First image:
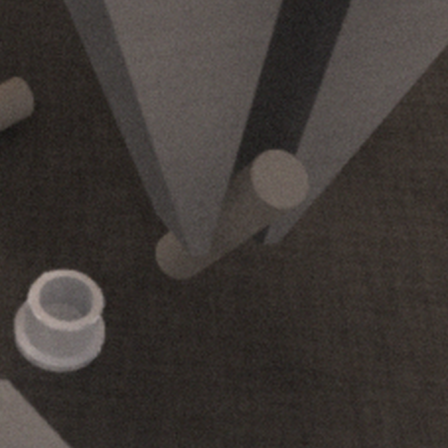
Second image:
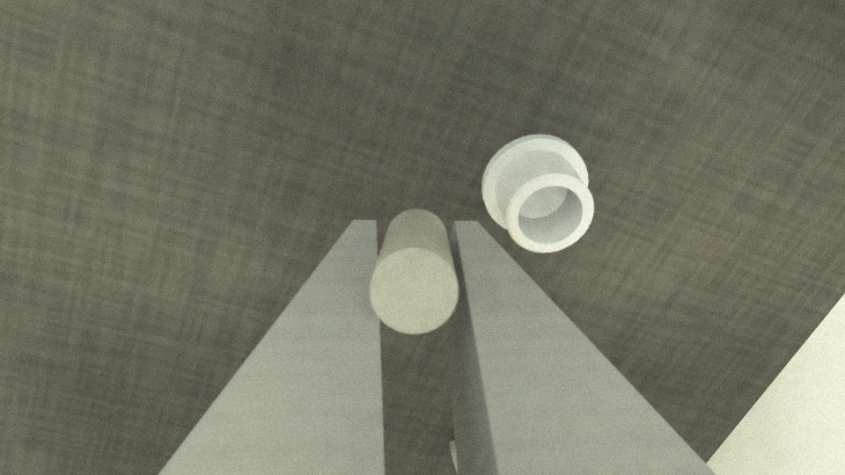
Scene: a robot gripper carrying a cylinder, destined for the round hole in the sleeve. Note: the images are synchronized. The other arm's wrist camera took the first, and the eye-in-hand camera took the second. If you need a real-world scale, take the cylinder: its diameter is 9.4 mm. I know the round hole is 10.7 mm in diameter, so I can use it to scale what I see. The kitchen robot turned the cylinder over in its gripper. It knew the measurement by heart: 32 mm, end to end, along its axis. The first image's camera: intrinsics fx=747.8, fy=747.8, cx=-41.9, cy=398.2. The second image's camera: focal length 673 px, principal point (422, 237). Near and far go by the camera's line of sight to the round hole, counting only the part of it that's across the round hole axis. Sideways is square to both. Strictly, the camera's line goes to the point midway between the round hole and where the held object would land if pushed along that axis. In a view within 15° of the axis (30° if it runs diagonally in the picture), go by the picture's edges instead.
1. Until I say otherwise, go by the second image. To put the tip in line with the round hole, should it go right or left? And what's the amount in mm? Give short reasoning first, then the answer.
Tip at (416, 239), round hole at (550, 215)
Gap along the axis ≈ 5.2 mm
Pushed straight in, it lands at (414, 222)
Its miss has a component of 131.2 px left
Scale that way ≈ 6.25 px/mm
Offset = 131.2 / 6.25 = 21.0 mm
Final answer: 21.0 mm right
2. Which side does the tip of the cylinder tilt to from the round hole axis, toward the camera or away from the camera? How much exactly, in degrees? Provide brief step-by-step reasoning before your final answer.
Tip at (416, 239)
30 mm back along its center line: (414, 286)
If it were straight, that would be at (437, 369)
The difference has a component of 75.9 px toward the camera
At about 7.22 px/mm, that's 75.9 / 7.22 = 10.5 mm
Its back end leans asin(10.5 / 30) = 20° that way, so its tip points away from the camera
Final answer: 20 deg away
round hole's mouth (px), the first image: (66, 298)
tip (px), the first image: (178, 255)
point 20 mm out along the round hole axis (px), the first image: (82, 228)
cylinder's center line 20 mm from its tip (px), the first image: (235, 212)
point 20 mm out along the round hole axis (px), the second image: (587, 284)
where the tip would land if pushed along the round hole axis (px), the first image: (171, 272)
